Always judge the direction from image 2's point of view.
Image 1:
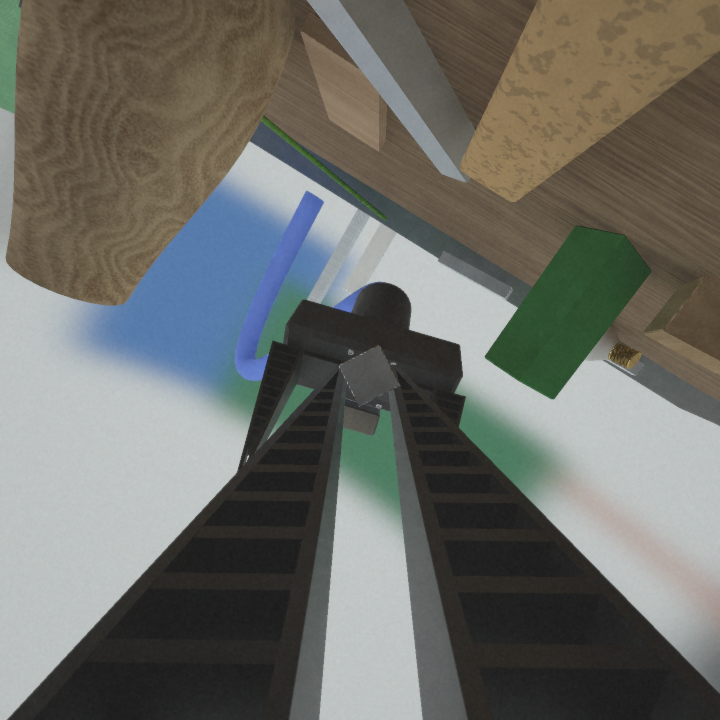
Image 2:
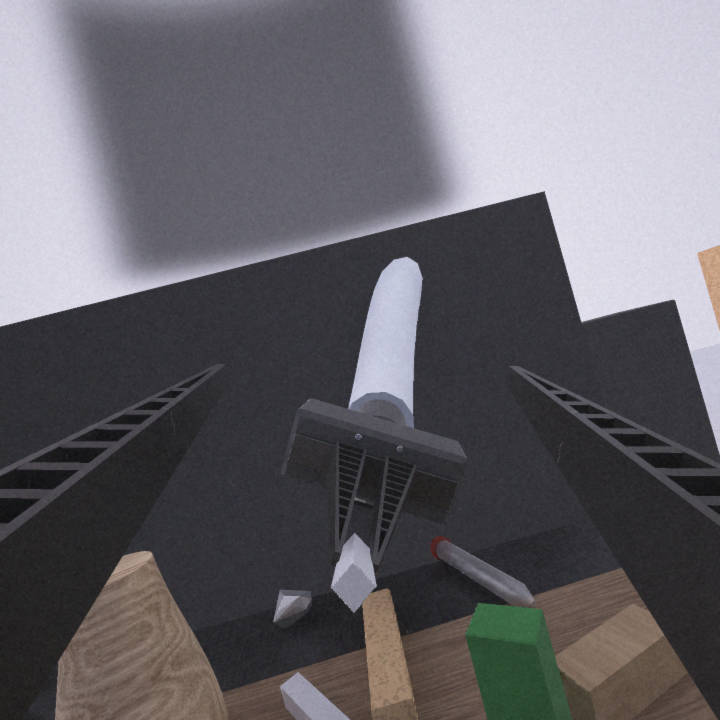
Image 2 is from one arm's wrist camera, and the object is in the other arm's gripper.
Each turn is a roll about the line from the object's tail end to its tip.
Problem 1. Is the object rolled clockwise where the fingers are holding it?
Yes
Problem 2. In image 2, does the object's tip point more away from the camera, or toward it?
Toward
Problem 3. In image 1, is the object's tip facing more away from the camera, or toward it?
Away
